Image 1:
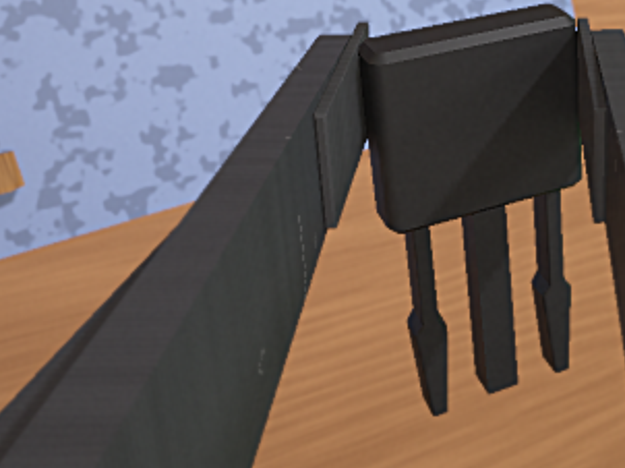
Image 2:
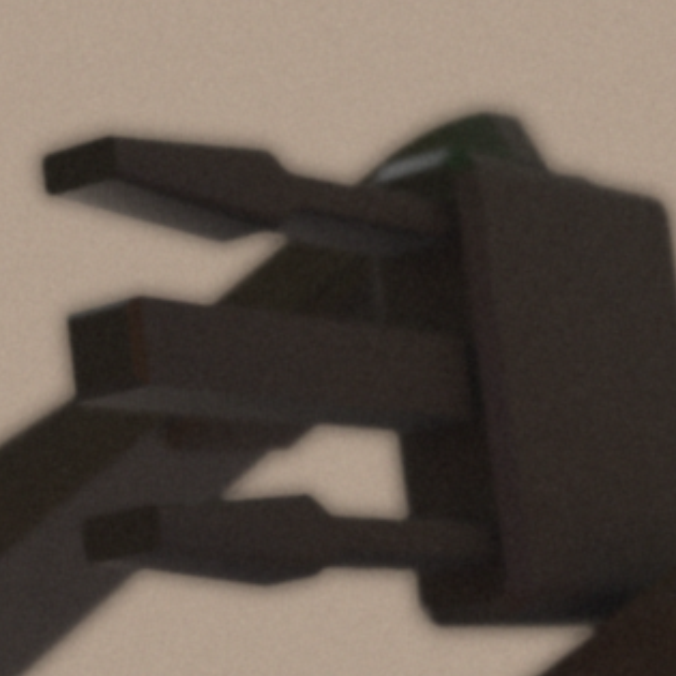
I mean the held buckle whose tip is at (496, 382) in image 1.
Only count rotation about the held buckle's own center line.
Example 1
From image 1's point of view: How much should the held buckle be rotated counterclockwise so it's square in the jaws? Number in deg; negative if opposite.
-24
